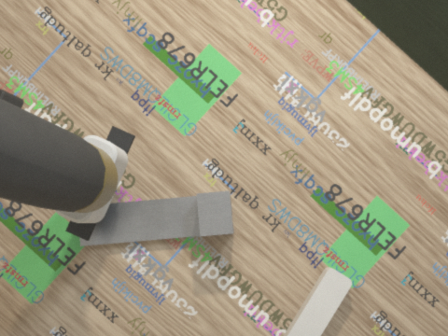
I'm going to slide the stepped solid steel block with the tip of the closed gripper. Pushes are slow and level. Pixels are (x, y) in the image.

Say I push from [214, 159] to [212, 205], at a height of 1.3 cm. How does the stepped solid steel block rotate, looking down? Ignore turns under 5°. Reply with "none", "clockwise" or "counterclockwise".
clockwise
